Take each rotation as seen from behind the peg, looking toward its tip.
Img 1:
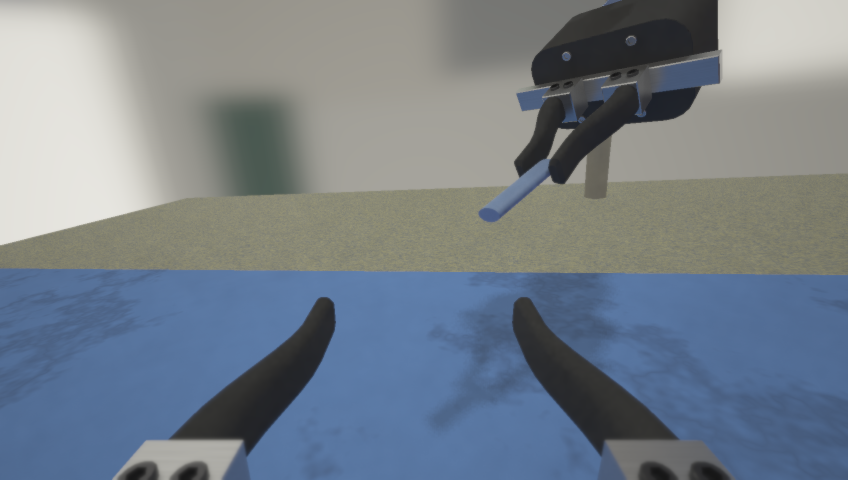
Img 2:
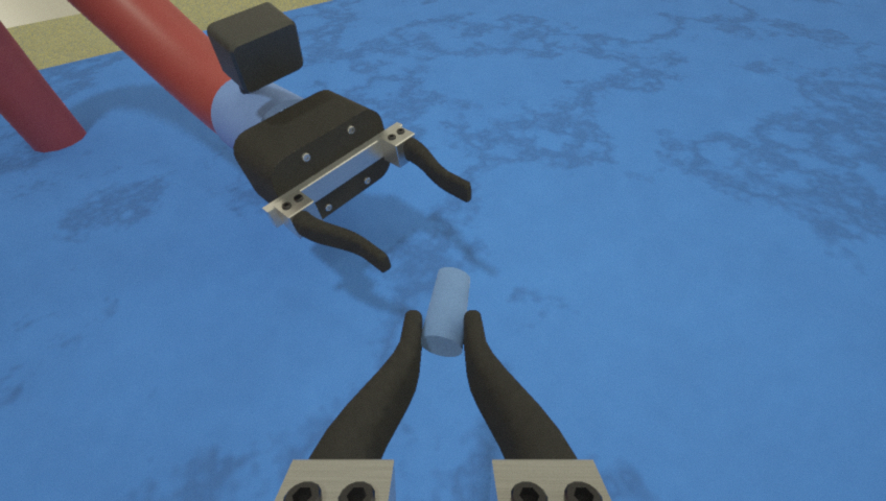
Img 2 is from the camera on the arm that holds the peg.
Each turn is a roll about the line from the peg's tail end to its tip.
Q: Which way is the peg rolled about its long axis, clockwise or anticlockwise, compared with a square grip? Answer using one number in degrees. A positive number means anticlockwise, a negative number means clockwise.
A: -14
